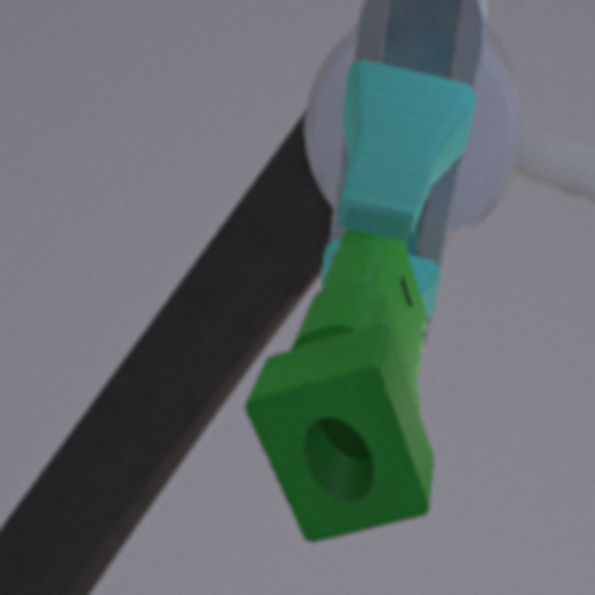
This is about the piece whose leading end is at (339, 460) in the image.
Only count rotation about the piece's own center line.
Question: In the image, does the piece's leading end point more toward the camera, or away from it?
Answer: Toward
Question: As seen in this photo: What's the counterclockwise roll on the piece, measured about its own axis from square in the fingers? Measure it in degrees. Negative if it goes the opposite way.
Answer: 29
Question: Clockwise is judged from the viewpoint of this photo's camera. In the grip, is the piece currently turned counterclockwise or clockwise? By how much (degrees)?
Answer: Counterclockwise, 29°
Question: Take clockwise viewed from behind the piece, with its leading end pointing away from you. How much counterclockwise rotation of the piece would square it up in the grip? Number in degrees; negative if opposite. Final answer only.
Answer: 29
